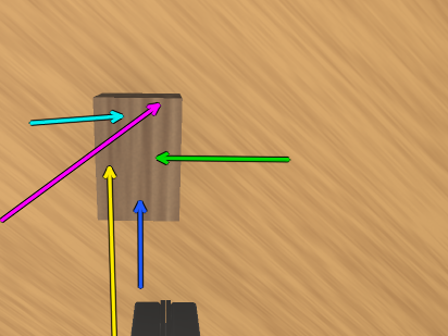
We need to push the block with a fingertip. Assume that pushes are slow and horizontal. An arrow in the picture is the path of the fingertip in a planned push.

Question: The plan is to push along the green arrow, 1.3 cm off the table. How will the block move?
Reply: It slides along with almost no turn.
